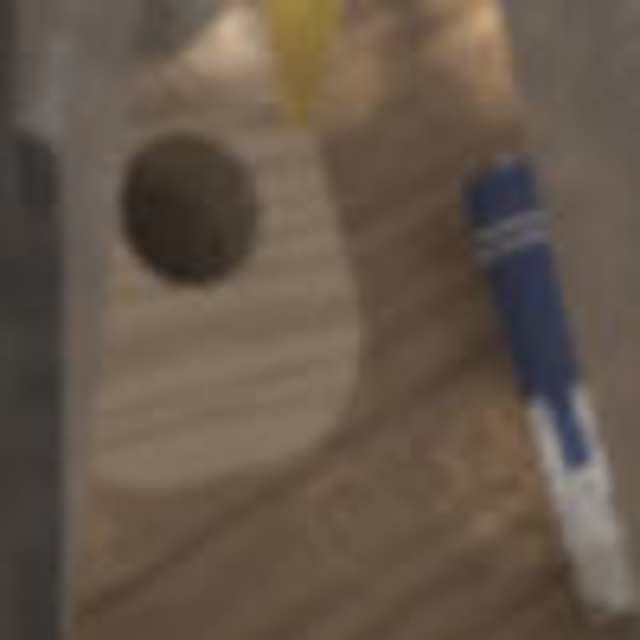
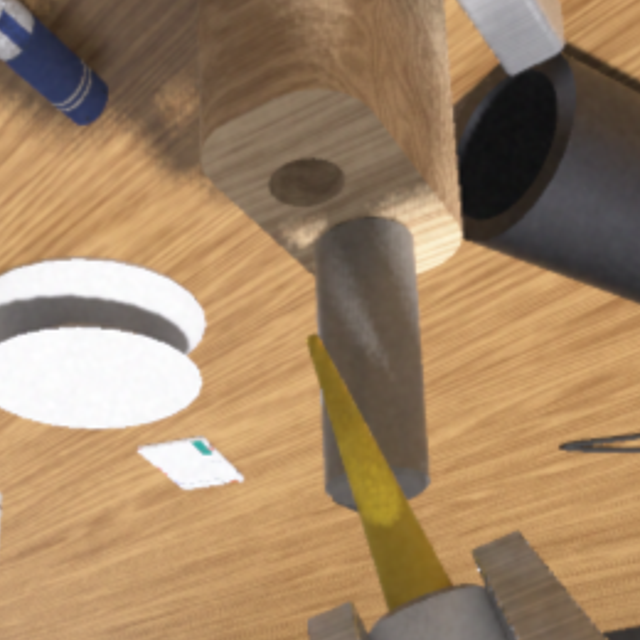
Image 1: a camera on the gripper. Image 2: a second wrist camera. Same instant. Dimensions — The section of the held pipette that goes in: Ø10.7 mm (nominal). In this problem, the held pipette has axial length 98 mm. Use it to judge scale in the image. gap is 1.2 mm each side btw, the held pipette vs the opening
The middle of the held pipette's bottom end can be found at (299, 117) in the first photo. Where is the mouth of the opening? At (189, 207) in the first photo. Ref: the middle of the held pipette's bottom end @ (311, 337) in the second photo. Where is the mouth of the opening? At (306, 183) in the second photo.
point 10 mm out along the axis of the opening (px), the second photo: (309, 236)
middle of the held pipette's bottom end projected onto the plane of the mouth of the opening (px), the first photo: (185, 240)
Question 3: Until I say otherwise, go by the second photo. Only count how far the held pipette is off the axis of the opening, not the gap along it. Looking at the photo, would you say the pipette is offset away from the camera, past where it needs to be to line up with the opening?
No
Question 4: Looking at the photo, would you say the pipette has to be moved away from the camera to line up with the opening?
Yes
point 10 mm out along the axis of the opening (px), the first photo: (223, 169)
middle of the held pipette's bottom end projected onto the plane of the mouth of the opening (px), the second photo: (304, 173)
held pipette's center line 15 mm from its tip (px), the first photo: (302, 33)
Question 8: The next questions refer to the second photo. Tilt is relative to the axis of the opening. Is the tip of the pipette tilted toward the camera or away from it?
away
